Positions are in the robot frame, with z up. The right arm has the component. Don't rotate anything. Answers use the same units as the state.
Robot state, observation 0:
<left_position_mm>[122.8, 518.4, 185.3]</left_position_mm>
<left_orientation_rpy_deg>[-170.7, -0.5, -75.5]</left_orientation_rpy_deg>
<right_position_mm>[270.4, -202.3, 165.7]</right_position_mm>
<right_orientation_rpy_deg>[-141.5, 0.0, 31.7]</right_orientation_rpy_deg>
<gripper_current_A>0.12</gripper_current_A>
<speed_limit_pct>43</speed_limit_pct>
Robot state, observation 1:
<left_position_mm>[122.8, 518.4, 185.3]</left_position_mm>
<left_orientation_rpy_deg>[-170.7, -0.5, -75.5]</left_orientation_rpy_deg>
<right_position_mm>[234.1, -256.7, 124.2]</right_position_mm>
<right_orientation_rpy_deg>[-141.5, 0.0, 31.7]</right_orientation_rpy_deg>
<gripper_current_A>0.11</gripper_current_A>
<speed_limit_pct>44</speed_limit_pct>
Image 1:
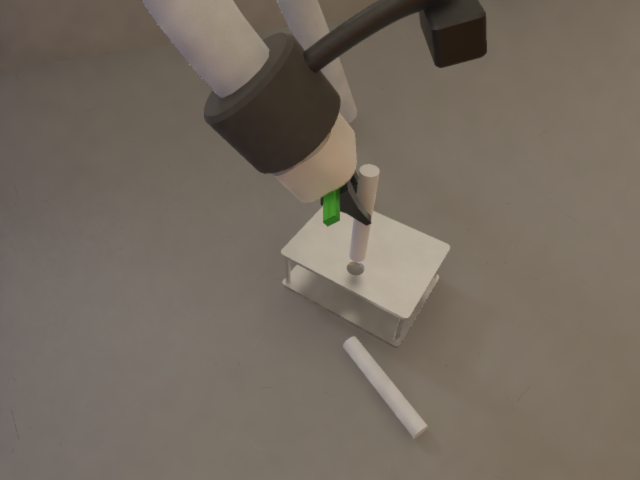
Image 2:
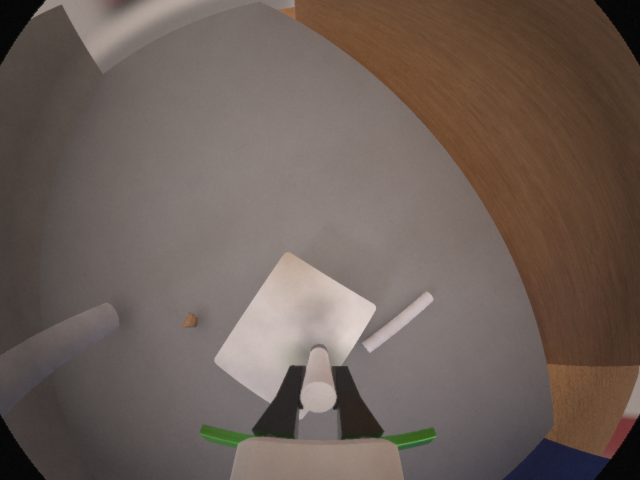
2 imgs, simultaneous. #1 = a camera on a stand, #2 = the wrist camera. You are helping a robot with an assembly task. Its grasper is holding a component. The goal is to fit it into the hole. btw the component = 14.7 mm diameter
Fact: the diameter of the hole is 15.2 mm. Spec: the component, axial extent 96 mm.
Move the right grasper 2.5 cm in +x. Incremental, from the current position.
[25.0, 0.0, 0.0]
